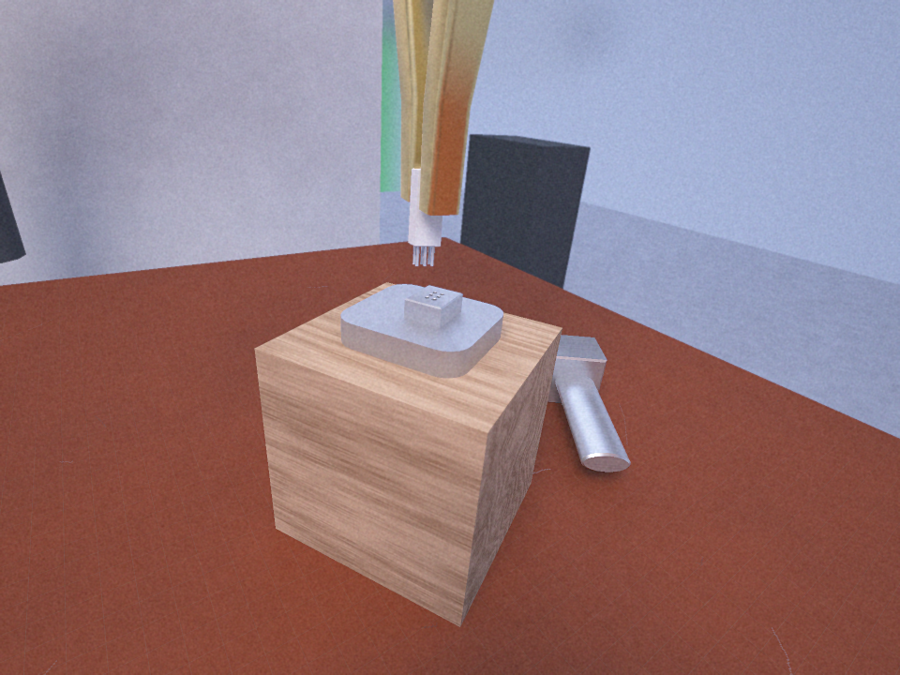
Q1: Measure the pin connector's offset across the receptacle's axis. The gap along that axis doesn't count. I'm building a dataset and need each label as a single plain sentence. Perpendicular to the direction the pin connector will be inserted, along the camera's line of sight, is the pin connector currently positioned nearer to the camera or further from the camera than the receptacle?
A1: It is positioned further from the camera.
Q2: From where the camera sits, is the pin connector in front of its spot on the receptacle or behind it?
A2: behind
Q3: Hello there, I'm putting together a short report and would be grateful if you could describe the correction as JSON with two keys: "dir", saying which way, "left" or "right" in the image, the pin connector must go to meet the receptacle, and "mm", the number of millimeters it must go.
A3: {"dir": "right", "mm": 4}
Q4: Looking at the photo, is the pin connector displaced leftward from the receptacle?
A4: Yes
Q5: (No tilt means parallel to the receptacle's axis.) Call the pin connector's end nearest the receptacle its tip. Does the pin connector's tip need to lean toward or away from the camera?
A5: It needs to lean away from the camera.
